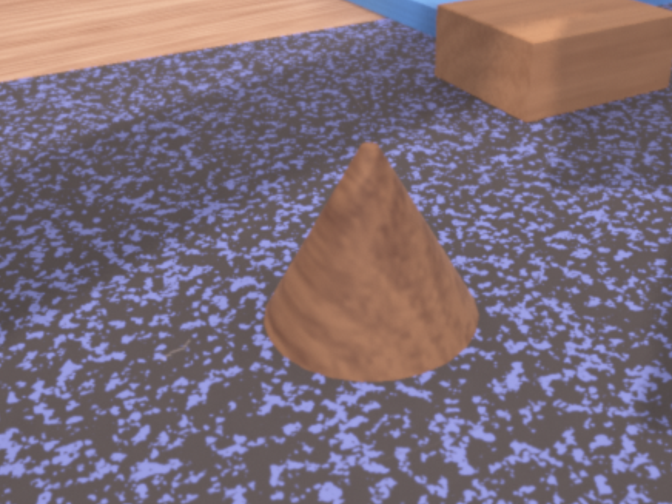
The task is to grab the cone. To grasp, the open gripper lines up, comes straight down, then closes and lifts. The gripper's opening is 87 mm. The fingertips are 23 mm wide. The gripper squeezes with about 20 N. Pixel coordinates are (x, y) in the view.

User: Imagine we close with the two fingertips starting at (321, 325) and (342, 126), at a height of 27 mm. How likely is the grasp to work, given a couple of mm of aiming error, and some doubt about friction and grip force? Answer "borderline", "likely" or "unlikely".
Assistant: borderline
